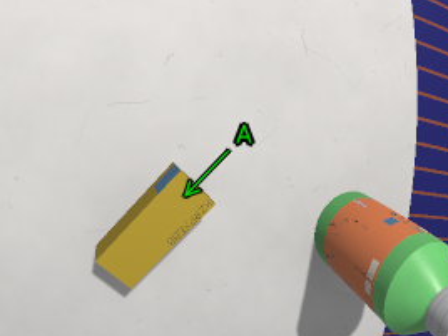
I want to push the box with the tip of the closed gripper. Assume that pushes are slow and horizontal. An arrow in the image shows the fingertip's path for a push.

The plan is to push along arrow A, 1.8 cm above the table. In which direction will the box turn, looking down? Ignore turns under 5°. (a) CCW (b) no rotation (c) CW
b
